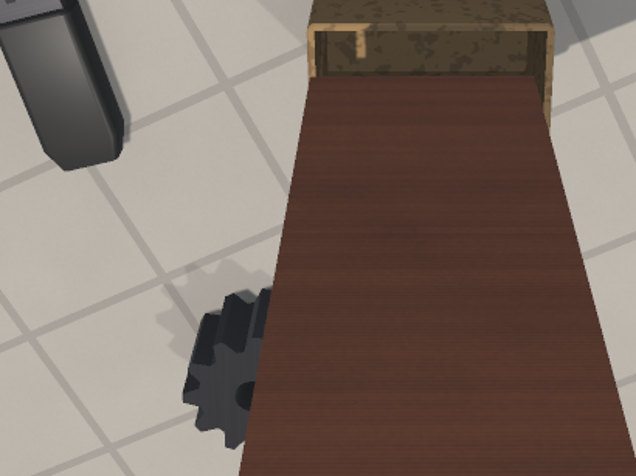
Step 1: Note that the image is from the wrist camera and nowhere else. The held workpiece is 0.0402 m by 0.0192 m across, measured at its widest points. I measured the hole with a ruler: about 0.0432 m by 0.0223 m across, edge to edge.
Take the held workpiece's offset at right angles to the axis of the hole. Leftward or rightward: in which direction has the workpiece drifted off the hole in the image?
Leftward
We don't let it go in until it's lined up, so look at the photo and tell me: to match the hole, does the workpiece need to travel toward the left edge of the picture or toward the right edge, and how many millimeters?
Toward the right edge, 2 mm
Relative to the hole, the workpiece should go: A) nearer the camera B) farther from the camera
A
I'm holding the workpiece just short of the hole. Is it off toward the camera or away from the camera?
It's off away from the camera.
